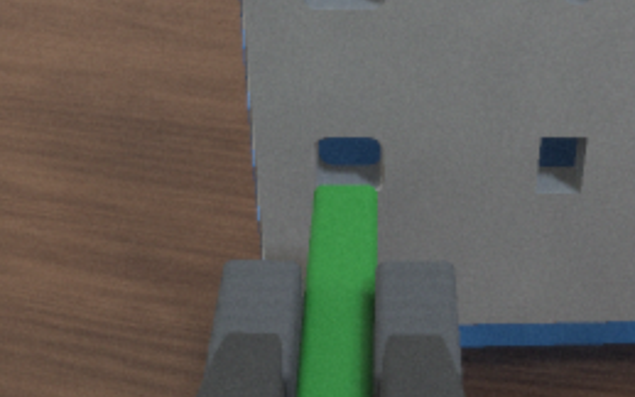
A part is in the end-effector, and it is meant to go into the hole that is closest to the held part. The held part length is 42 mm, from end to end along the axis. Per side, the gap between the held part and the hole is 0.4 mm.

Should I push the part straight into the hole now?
Yes. It's lined up and straight, so guide it straight in.

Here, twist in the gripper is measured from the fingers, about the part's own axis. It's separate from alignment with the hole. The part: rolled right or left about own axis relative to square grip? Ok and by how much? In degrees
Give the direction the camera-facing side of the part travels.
0°
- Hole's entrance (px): (348, 166)
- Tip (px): (346, 209)
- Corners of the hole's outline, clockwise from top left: (314, 138), (381, 139), (381, 192), (316, 192)
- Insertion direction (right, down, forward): [0.00, -0.53, 0.85]
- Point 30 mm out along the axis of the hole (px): (341, 302)
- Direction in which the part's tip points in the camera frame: [0.00, -0.53, 0.85]
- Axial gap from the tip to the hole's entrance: 10.6 mm
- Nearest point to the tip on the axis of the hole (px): (346, 209)
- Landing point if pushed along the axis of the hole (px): (348, 166)
